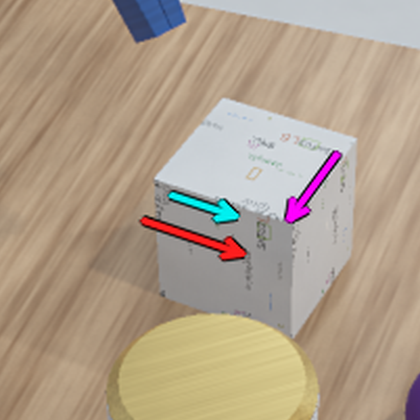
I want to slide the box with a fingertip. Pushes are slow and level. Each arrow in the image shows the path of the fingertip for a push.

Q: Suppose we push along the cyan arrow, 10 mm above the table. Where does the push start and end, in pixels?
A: From (171, 195) to (235, 216)

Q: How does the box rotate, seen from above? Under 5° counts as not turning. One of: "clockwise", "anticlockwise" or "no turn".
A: clockwise
